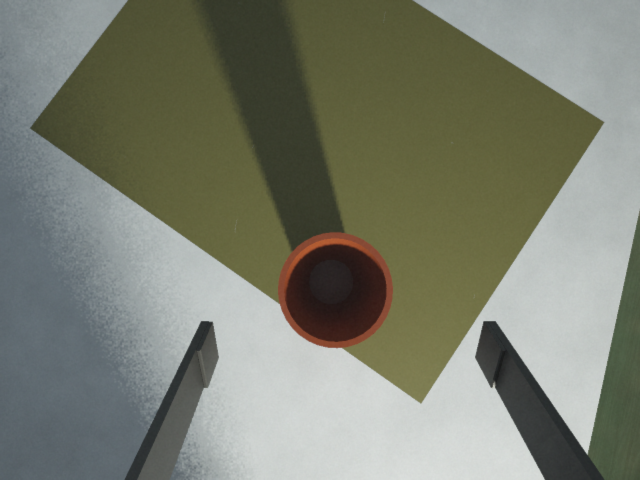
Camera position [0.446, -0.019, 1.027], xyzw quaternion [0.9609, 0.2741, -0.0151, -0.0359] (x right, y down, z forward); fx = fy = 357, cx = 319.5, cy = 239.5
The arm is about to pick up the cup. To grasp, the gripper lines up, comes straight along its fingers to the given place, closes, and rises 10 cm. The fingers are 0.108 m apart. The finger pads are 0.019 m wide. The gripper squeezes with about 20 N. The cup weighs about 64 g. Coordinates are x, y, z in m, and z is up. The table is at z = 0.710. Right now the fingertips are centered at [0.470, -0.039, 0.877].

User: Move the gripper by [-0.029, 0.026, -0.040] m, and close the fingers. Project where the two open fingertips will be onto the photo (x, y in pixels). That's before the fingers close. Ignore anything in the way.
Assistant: [219, 252] and [422, 252]

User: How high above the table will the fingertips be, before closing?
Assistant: 0.127 m

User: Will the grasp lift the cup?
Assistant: No
